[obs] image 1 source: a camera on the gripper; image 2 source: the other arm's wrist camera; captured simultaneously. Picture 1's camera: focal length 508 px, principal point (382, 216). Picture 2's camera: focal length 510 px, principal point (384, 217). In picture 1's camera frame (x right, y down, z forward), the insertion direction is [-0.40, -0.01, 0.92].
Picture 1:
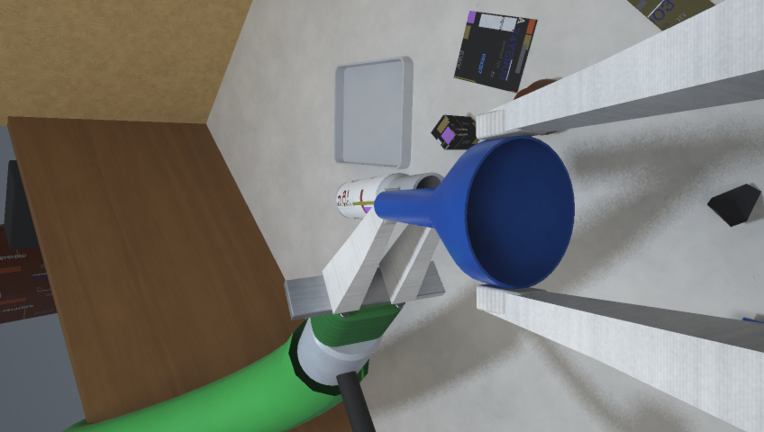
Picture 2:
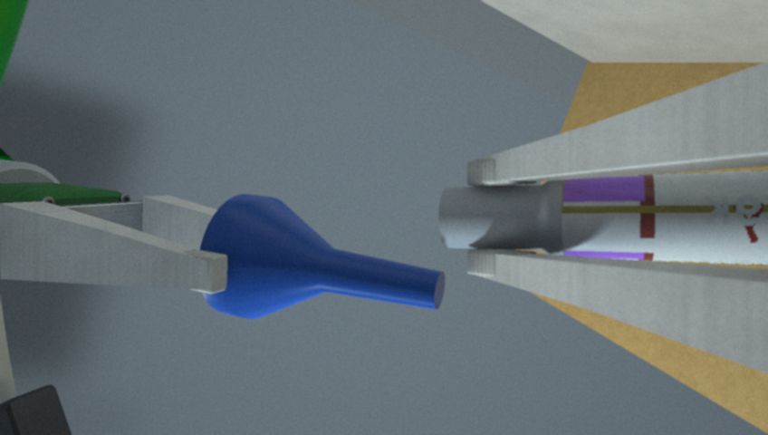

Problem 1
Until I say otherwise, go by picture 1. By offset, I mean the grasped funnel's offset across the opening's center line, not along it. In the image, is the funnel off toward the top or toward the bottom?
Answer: Bottom

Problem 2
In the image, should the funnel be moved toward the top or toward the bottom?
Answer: Top

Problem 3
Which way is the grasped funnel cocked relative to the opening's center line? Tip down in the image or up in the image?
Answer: Up

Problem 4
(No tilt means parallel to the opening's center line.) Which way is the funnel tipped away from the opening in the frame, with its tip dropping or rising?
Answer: rising

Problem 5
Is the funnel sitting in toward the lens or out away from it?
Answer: in

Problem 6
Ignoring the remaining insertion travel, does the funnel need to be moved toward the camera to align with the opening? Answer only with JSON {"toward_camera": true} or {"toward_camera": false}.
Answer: {"toward_camera": false}

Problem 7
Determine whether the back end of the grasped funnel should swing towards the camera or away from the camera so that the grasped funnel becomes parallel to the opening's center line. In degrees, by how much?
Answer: 7° towards
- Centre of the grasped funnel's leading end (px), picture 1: (386, 205)
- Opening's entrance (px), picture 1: (432, 194)
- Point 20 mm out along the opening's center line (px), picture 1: (457, 192)
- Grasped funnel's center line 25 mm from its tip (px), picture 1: (422, 207)
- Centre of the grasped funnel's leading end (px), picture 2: (439, 290)
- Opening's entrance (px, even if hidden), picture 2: (448, 217)
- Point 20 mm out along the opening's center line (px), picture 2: (388, 217)
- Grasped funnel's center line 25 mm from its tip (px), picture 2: (364, 276)
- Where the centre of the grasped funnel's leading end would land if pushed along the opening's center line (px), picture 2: (445, 290)
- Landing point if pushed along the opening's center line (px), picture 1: (384, 205)

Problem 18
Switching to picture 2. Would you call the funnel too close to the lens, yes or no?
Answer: Yes

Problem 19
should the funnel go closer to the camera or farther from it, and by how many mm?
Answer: farther from the camera, 1.3 mm
